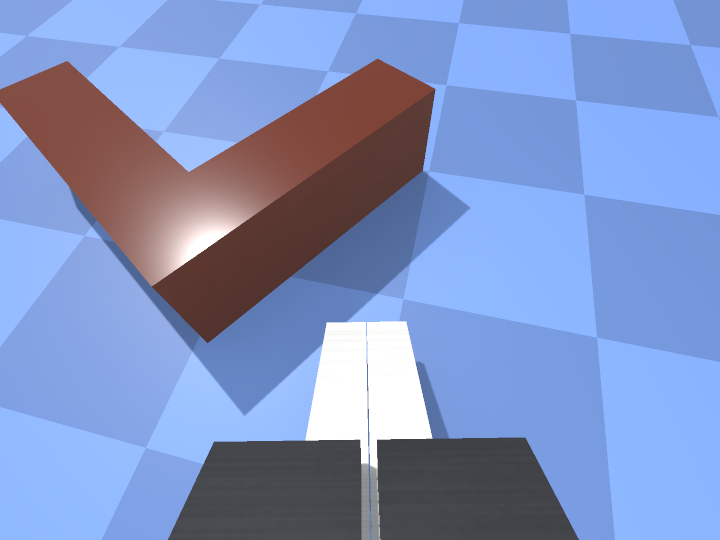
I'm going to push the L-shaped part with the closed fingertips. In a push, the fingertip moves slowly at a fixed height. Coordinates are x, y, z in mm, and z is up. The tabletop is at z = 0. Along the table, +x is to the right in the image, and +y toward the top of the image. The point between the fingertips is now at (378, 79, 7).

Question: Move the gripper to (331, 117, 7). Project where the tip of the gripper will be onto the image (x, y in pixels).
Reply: (211, 225)

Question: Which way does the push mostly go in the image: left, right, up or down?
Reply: left

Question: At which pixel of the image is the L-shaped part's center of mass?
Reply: (214, 182)

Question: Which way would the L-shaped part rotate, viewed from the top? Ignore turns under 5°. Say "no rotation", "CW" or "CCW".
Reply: CW
